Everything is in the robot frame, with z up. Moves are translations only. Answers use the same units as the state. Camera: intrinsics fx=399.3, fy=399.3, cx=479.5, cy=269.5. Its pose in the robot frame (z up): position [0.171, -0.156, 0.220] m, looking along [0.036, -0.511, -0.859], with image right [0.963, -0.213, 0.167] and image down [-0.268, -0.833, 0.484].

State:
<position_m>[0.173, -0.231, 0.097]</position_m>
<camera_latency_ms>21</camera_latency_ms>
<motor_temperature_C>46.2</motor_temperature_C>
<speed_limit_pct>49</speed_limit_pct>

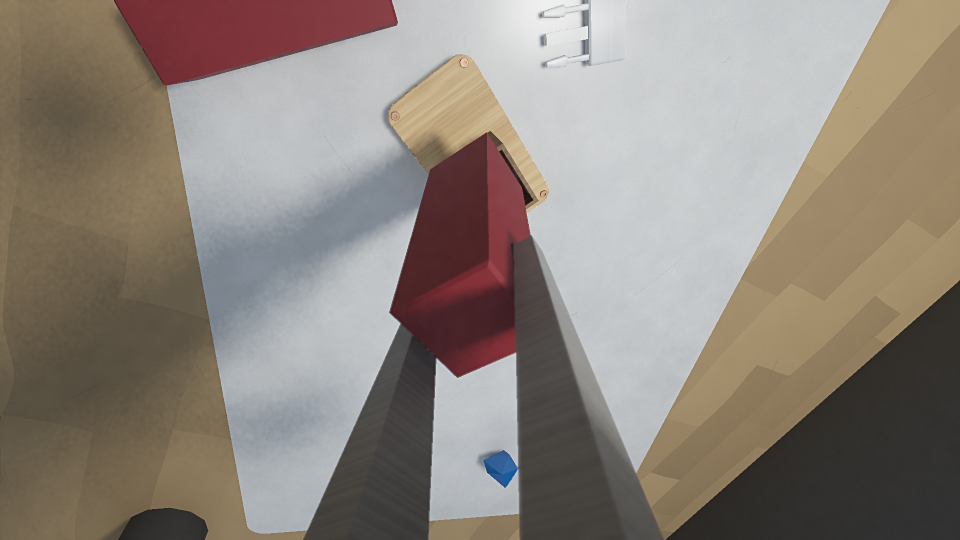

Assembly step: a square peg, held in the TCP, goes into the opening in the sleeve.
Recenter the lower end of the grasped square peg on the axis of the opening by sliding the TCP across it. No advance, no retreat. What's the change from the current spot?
[0.007, -0.015, 0.000]
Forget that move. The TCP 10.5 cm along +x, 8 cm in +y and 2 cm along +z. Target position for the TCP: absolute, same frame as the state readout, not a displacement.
[0.278, -0.151, 0.117]
